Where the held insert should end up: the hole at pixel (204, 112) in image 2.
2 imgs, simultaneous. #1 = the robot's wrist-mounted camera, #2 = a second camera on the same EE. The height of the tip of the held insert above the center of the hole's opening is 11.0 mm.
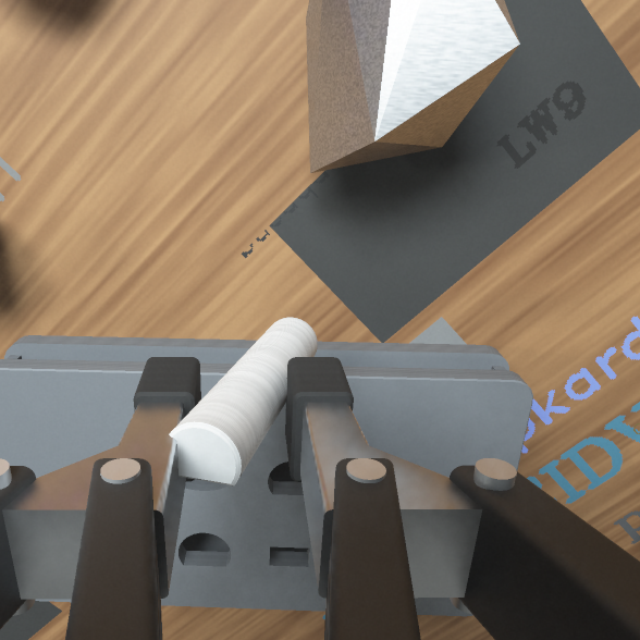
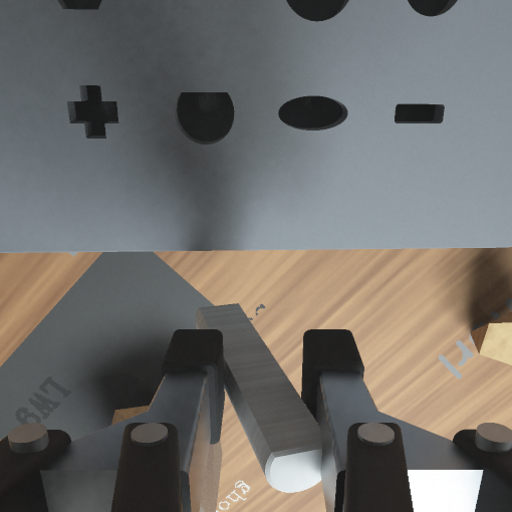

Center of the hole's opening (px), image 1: (292, 482)
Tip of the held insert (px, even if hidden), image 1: (292, 342)
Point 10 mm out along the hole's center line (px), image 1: (293, 505)
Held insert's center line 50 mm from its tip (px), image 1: (214, 444)
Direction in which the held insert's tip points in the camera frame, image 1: [0.28, -0.36, 0.89]
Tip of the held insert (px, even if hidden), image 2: (218, 317)
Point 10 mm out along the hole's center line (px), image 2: (202, 115)
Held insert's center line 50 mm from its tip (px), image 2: (289, 444)
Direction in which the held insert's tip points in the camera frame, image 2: [-0.31, -0.47, 0.83]
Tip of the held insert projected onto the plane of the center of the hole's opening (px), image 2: (219, 300)
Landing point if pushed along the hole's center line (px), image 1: (291, 325)
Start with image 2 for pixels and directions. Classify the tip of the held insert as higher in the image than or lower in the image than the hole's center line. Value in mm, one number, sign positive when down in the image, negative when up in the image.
43.6
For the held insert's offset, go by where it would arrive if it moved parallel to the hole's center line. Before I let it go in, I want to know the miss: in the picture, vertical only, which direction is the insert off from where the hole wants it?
Down
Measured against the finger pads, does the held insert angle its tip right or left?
Left
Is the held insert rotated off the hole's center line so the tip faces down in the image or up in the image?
Up
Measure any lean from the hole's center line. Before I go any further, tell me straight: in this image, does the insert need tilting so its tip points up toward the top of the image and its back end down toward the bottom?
No
